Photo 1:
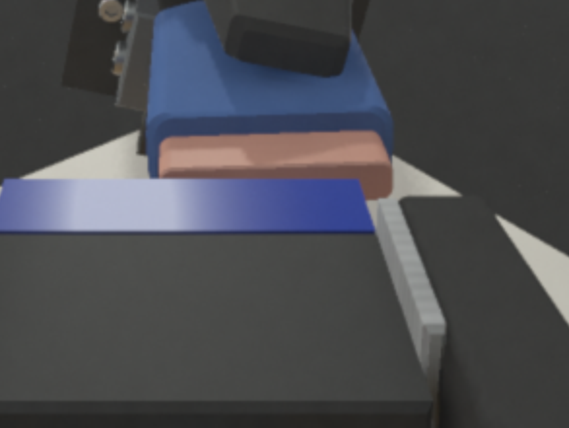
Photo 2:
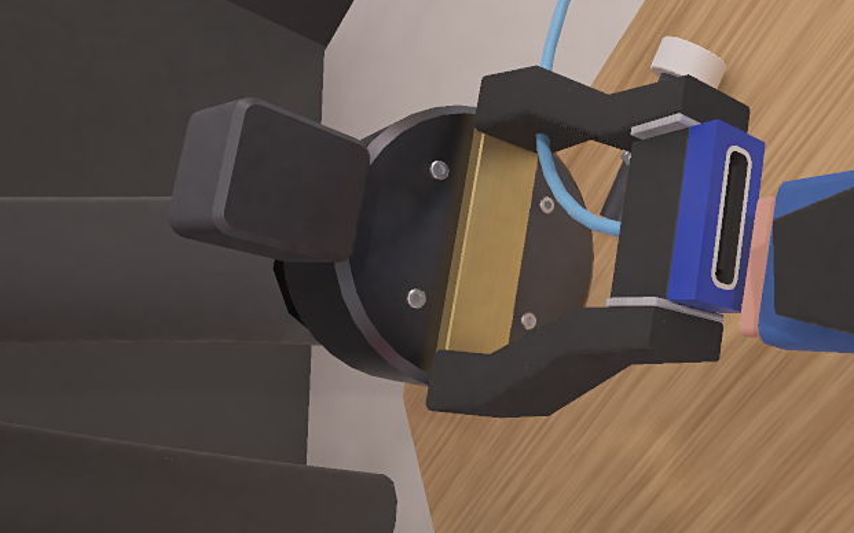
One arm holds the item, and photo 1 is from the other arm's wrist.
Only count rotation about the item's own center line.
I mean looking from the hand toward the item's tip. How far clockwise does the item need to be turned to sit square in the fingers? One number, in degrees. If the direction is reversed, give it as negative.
-14
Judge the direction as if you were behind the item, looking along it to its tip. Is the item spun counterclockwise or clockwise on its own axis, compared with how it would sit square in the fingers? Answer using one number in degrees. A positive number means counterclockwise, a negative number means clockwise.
-14
